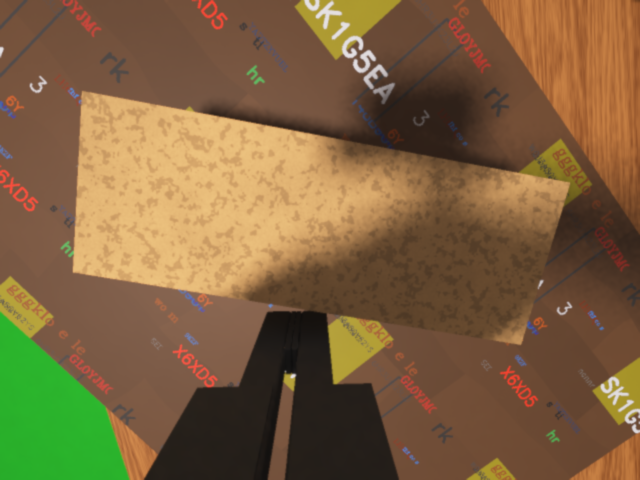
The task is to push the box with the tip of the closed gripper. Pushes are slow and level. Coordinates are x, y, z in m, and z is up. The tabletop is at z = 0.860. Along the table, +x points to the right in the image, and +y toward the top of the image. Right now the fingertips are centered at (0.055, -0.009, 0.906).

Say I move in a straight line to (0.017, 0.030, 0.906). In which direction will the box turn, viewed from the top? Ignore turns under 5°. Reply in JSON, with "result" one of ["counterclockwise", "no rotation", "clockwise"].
{"result": "clockwise"}
